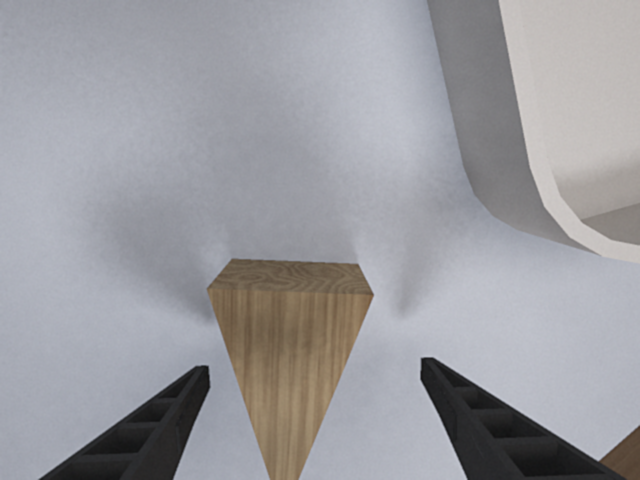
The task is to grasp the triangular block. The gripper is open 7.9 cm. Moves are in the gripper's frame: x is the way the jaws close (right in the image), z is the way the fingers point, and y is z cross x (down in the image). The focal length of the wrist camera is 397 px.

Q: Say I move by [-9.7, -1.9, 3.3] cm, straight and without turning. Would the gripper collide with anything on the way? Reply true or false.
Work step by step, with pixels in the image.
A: Path of the gripper's tip: [315, 372] to [93, 302]
Height above the table: 3.3 cm to 0.1 cm
After 3.1 cm, a finger hits the triangular block at [348, 354].
Answer: true

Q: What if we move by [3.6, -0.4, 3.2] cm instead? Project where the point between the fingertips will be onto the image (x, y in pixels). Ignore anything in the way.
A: [393, 326]

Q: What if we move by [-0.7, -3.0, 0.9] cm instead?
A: [294, 289]

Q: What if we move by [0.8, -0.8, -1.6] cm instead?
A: [341, 374]

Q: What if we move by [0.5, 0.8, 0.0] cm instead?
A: [329, 390]

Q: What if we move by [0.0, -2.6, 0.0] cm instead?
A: [313, 307]
